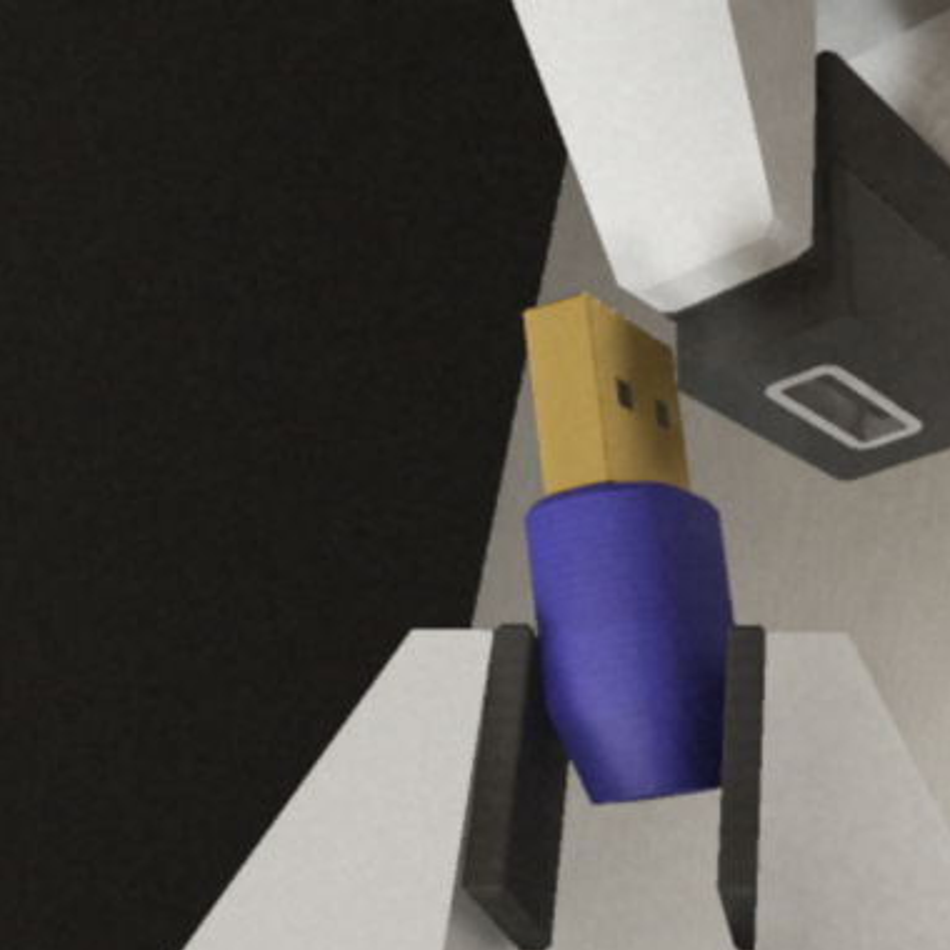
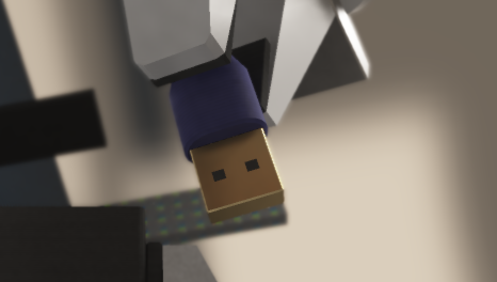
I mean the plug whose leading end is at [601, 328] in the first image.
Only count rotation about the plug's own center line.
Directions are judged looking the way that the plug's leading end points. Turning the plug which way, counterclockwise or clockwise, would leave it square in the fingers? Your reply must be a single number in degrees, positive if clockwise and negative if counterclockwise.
19
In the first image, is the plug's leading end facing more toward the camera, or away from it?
Away
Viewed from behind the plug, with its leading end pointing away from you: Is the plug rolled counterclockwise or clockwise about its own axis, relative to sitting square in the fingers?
Counterclockwise
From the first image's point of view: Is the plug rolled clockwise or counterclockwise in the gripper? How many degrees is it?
Counterclockwise, 19°
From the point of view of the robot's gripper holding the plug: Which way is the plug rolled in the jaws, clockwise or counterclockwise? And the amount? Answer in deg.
Counterclockwise, 19°
